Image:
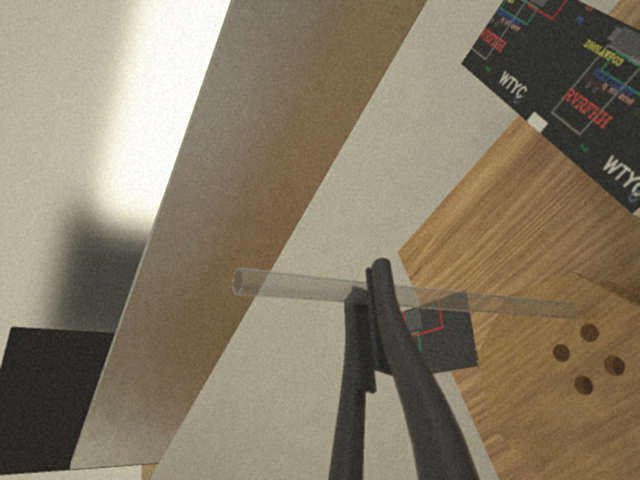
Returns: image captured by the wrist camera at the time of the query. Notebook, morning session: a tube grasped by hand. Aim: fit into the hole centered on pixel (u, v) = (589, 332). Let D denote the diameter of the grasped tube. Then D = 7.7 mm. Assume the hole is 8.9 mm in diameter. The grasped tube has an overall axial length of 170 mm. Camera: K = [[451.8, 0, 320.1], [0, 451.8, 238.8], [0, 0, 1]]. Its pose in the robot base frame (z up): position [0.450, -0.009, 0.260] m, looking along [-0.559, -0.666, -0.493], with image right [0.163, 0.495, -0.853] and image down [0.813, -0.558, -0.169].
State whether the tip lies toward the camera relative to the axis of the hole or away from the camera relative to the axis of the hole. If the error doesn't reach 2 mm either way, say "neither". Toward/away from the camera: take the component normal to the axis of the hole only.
Away

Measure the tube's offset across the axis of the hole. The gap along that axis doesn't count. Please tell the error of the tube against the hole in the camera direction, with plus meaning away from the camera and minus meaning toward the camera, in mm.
+5.4 mm

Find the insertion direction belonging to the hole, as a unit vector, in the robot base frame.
[0.00, 0.00, -1.00]

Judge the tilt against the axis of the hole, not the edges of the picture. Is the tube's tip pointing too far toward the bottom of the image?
No

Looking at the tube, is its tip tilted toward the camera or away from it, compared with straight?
away

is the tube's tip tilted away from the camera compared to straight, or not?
yes

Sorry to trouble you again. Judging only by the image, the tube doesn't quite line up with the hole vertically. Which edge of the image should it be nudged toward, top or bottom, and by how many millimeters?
Bottom, 9.1 mm

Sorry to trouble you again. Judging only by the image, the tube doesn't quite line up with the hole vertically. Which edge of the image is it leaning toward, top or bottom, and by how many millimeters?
Top, 9.1 mm

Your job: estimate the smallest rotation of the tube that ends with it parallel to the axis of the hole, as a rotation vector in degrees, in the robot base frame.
[0, -3, 0]

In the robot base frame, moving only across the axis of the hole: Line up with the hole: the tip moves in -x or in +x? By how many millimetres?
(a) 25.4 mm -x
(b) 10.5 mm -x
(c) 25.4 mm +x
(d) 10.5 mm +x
d

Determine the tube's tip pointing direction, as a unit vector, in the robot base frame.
[-0.05, -0.01, -1.00]
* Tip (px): (569, 310)
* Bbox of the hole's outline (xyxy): [579, 323, 599, 342]
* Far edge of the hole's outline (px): (579, 331)
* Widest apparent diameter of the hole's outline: 20 px
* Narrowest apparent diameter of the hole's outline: 18 px
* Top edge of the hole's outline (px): (590, 323)
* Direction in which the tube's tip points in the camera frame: [0.84, 0.13, 0.52]
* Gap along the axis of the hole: 8.1 mm
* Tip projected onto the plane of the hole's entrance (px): (579, 312)
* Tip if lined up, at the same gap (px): (579, 331)
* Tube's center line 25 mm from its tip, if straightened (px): (537, 305)
